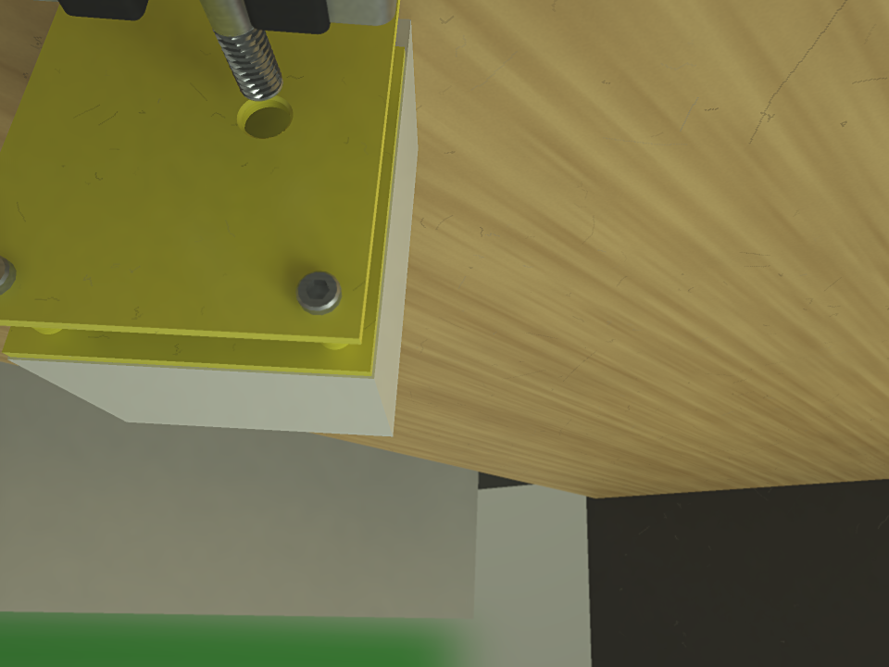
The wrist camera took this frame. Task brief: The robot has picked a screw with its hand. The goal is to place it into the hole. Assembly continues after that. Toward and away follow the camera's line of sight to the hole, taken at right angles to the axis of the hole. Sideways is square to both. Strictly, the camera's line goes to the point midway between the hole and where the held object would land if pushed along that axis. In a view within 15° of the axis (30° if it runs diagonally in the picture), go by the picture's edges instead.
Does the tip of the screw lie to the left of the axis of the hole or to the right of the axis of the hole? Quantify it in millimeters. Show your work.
Tip at [262, 86], hole at [265, 116]
Gap along the axis ≈ 4.7 mm
Pushed straight in, it lands at [271, 110]
Its miss has a component of 7.7 px right
Scale that way ≈ 7.15 px/mm
Offset = 7.7 / 7.15 = 1.1 mm
Final answer: 1.1 mm right
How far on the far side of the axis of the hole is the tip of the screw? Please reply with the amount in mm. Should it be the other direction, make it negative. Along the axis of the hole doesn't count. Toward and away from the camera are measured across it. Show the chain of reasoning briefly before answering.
Tip at [262, 86], hole at [265, 116]
Gap along the axis ≈ 4.7 mm
Pushed straight in, it lands at [271, 110]
Its miss has a component of 3.8 px to the far side
Scale that way ≈ 5.55 px/mm
Offset = 3.8 / 5.55 = 0.7 mm
Final answer: +0.7
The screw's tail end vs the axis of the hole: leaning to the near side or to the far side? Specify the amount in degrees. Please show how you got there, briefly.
If it were straight, the screw would be seen about 46° from end-on
It's seen about 48° from end-on
Its tail end leans 48 - 46 = 2° to the far side, so its tip points to the near side
Final answer: 2 degrees to the far side
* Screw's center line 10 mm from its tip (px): [236, 22]
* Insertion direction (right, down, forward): [-0.01, 0.38, 0.92]
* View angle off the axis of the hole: 43 degrees
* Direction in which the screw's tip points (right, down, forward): [0.04, 0.41, 0.91]
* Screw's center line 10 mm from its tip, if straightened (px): [240, 24]
